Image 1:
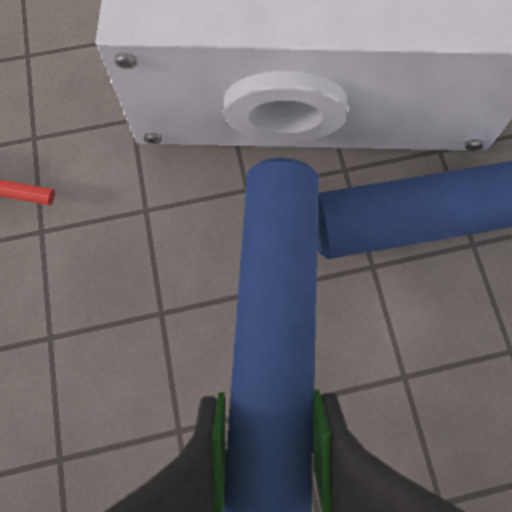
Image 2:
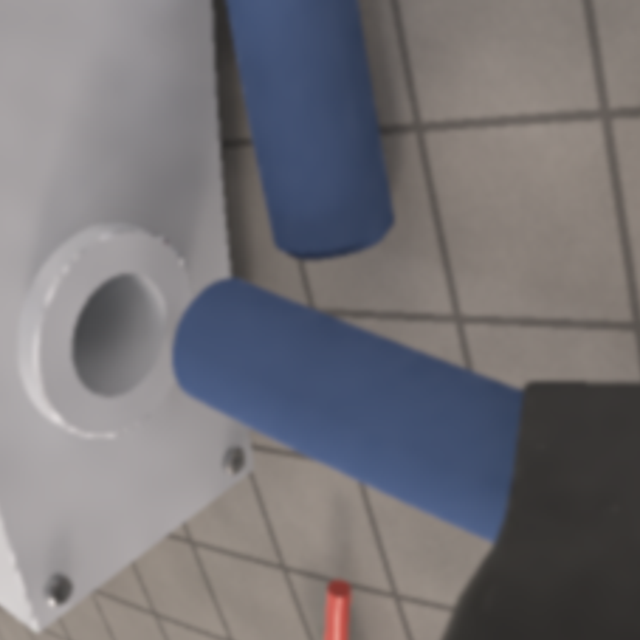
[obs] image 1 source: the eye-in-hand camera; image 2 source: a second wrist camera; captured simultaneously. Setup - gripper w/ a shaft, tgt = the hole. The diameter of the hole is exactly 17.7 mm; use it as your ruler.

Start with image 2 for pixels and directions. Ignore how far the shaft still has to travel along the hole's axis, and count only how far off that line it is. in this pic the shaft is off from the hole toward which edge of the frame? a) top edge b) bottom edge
a
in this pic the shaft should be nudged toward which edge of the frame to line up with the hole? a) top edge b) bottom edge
b
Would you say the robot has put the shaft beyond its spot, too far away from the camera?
Yes
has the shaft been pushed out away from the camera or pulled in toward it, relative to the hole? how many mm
pushed out away from the camera, 6.0 mm
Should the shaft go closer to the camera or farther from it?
Closer
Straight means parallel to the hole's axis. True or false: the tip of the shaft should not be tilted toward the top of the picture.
True
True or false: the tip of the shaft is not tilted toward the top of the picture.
False
